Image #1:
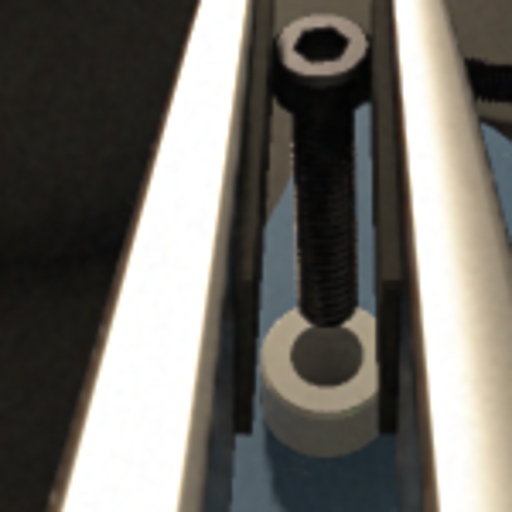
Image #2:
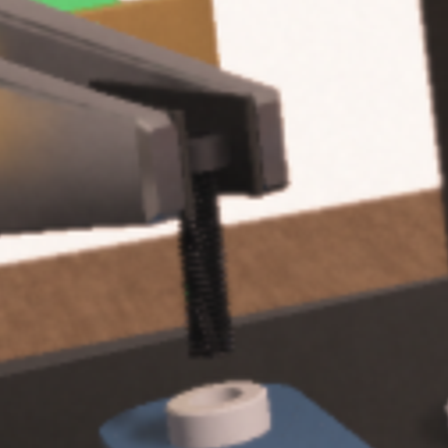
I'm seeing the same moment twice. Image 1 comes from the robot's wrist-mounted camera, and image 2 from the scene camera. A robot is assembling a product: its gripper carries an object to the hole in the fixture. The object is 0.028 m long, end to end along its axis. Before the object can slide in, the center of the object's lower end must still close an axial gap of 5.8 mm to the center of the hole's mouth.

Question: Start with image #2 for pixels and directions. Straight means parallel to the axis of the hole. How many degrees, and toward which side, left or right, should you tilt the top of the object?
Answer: 2.2 degrees, left
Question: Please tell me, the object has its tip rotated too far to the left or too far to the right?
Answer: Too far to the left.
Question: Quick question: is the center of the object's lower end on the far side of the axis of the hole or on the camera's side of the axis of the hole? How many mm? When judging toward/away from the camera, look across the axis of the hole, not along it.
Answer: 0 mm
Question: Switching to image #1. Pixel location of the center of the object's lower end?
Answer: (328, 303)
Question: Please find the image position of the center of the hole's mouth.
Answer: (327, 354)
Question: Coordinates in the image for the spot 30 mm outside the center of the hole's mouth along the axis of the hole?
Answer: (331, 88)
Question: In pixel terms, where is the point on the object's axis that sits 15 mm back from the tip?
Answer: (324, 169)
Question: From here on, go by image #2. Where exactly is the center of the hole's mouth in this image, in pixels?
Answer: (215, 396)
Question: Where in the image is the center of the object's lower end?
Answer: (211, 353)
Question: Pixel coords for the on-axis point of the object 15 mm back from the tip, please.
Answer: (200, 238)
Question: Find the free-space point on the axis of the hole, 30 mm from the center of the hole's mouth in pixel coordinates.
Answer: (185, 167)
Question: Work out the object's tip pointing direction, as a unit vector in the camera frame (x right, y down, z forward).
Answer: [0.07, 0.99, 0.09]
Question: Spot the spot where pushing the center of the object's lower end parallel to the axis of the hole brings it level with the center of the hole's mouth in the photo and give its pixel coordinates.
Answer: (217, 397)
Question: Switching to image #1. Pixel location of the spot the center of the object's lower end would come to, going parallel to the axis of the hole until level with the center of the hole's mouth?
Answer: (327, 352)
